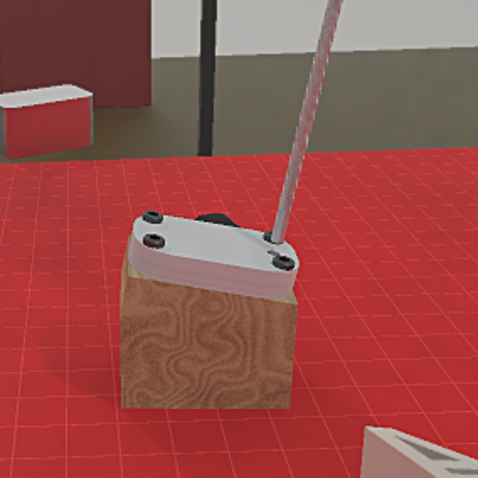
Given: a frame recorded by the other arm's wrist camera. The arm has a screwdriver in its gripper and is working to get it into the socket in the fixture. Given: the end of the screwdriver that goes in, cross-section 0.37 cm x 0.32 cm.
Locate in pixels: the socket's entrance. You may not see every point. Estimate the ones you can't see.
(273,253)
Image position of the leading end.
(276,241)
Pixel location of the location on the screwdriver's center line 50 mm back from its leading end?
(318,68)
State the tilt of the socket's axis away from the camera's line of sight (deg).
68 degrees
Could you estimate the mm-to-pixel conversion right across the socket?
3.6
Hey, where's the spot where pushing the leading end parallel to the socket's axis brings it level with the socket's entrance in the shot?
(274,250)
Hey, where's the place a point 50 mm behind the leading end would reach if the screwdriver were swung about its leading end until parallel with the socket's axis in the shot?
(324,70)
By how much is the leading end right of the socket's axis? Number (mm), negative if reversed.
0
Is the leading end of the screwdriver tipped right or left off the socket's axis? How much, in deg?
right, 2 degrees
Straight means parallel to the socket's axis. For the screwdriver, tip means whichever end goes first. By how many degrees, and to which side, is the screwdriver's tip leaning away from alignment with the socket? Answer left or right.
2 degrees, right
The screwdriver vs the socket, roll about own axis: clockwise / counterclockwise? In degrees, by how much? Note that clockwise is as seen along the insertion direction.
Hard to tell from this view: somewhere between 47 degrees clockwise and 13 degrees counterclockwise. I'd look again from closer, or from another side.
